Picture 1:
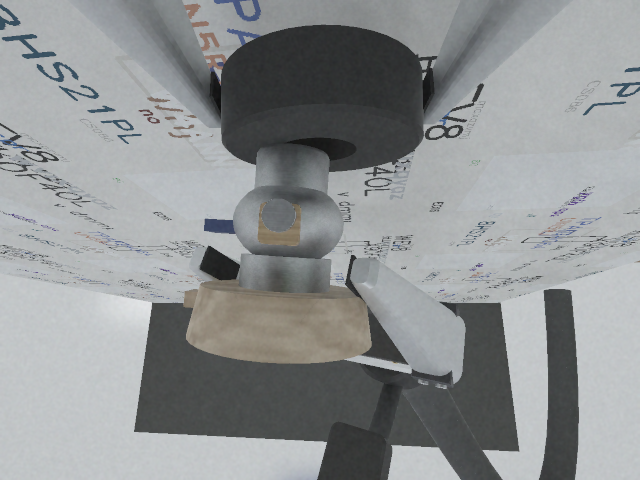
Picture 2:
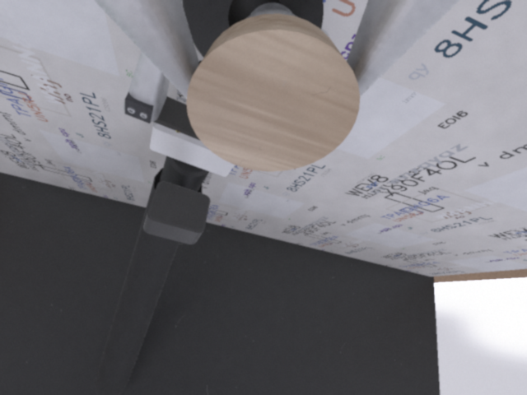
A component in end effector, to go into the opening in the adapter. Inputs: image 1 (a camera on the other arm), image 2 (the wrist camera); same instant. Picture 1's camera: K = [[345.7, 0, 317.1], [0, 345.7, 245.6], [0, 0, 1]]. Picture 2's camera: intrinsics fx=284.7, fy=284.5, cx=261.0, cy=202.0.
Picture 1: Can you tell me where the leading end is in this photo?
(293, 154)
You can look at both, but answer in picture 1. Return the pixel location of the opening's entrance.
(316, 151)
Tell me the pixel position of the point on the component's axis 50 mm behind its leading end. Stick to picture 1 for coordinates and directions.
(283, 307)
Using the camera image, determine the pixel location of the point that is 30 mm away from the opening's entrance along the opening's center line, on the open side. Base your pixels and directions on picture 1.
(318, 242)
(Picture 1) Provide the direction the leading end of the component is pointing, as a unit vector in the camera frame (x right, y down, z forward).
[0.07, -1.00, 0.02]
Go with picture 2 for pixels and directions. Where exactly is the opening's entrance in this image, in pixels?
(256, 21)
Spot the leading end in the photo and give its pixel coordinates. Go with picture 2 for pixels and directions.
(271, 30)
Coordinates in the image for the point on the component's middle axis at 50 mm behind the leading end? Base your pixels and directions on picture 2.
(272, 101)
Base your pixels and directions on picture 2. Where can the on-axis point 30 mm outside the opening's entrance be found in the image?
(249, 56)
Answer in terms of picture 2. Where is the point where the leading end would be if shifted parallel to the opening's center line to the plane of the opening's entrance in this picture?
(271, 29)
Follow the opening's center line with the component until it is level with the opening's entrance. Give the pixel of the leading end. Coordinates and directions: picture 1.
(293, 151)
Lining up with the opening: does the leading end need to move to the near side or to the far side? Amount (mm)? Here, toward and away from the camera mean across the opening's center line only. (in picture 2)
Near side, 1.9 mm
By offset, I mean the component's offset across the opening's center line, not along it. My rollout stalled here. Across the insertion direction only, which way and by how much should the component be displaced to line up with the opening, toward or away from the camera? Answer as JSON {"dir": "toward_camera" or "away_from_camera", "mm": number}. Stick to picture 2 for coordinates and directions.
{"dir": "toward_camera", "mm": 1.9}
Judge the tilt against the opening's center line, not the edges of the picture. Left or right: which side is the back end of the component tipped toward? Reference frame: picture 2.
Right
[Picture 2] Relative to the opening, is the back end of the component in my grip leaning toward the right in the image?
Yes
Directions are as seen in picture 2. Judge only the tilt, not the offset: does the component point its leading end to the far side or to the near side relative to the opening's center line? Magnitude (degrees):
Near side, 1°
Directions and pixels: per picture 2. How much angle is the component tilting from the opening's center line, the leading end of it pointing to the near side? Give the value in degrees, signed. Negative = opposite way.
1
